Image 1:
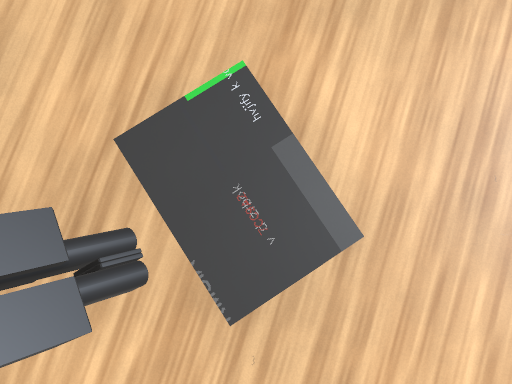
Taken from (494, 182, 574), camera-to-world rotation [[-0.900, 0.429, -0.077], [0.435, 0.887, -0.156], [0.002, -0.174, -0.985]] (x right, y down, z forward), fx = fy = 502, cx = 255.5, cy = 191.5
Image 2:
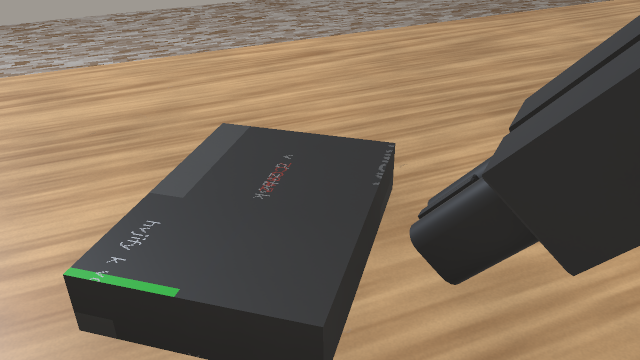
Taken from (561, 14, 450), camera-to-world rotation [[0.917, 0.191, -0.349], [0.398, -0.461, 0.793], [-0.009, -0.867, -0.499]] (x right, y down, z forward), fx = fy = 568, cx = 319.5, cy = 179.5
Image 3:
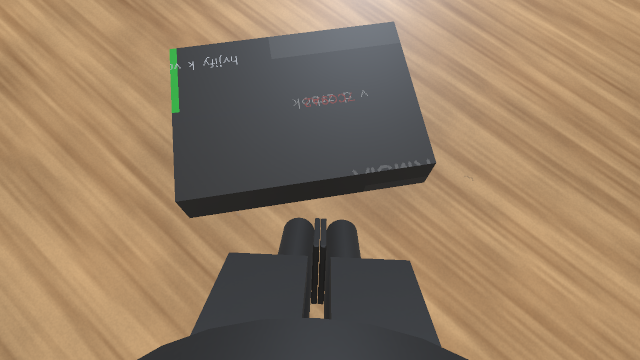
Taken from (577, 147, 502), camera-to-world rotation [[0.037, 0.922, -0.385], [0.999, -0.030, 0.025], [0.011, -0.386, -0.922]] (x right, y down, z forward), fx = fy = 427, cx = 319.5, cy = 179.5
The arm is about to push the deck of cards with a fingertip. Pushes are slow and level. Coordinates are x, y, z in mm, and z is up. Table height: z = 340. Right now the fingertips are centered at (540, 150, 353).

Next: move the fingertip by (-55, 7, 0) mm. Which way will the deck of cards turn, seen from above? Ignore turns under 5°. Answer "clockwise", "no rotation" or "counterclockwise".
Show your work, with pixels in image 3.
The push goes from (319, 244) to (333, 112).
In image 3, it goes mostly up.
The center of mass is at (296, 115). Projected to the push's height, it's at (295, 110).
The push's line passes right of the center of mass.
Pushing up, right of the center of mass, turns it counterclockwise.
Answer: counterclockwise
